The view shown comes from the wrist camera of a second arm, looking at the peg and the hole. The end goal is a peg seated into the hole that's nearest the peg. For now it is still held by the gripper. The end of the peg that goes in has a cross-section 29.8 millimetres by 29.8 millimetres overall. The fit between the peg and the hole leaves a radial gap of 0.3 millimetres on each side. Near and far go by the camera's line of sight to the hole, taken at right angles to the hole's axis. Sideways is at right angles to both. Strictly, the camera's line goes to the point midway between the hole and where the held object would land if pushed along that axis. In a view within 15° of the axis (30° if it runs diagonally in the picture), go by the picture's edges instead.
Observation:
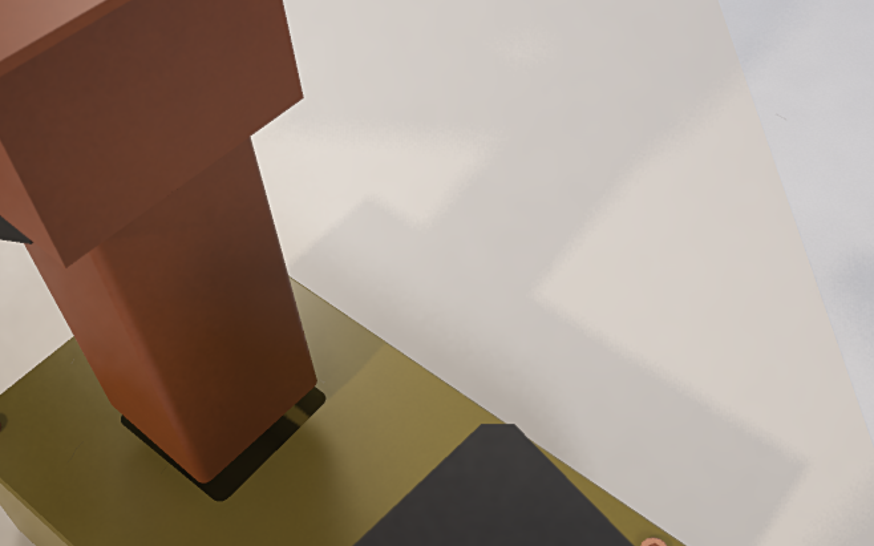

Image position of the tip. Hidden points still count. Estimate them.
(214, 390)
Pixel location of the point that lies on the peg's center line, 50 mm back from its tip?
(143, 215)
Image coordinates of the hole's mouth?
(224, 408)
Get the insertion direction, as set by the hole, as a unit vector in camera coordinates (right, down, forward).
[-0.01, 0.65, 0.76]
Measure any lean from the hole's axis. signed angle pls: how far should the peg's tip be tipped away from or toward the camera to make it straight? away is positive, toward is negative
+3°
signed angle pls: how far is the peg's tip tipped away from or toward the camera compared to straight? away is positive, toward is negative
-3°
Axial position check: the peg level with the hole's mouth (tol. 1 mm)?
No
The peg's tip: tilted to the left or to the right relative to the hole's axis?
Right
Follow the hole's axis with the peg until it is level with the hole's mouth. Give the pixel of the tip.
(221, 412)
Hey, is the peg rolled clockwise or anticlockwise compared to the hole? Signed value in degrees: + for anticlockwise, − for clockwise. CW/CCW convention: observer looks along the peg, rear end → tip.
-2
